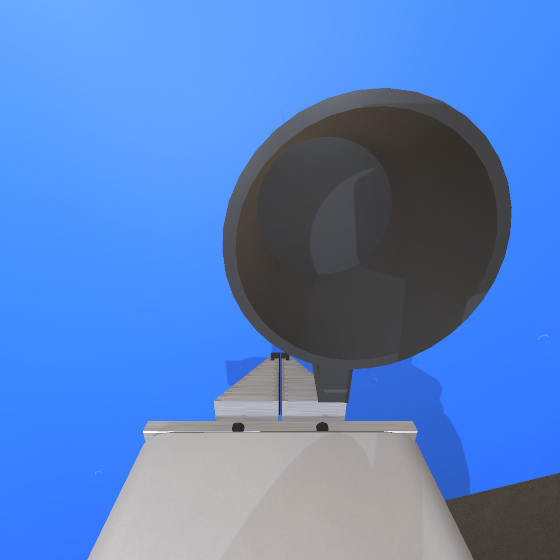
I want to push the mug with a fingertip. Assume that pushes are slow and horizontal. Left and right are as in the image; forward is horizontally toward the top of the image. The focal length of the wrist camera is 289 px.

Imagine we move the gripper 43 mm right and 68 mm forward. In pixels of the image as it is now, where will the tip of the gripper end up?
(366, 254)

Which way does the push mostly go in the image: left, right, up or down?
up

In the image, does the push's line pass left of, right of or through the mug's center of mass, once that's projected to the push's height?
Right of it

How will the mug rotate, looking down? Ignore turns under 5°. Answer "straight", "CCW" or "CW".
CCW

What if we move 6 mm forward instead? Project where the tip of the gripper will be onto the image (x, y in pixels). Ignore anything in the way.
(280, 356)

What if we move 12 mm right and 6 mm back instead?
(300, 373)
